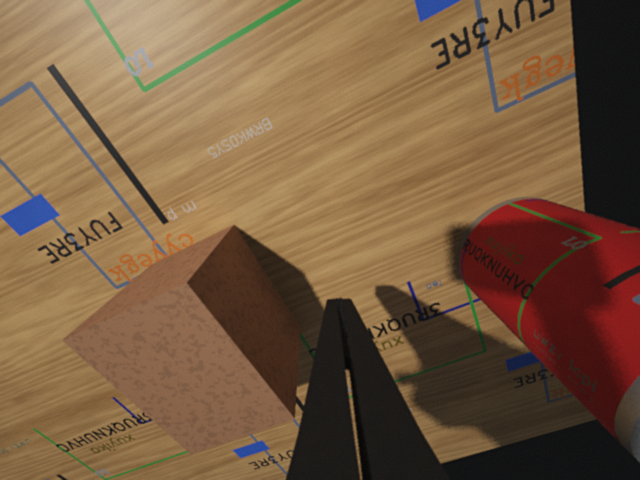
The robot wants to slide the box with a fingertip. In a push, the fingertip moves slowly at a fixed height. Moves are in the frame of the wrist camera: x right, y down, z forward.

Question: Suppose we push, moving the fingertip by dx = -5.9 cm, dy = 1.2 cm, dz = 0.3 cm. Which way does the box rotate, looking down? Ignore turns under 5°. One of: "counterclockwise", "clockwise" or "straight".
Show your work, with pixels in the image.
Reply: The push goes from [338, 303] to [217, 325].
In the image, it goes mostly left.
The center of mass is at [214, 332]. Projected to the push's height, it's at [200, 359].
The push's line passes above the center of mass.
Pushing left, above the center of mass, turns it counterclockwise.
Answer: counterclockwise

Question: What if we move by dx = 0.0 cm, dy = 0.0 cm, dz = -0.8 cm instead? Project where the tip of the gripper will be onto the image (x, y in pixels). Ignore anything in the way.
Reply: [339, 307]

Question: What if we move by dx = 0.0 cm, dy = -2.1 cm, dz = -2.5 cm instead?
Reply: [344, 263]
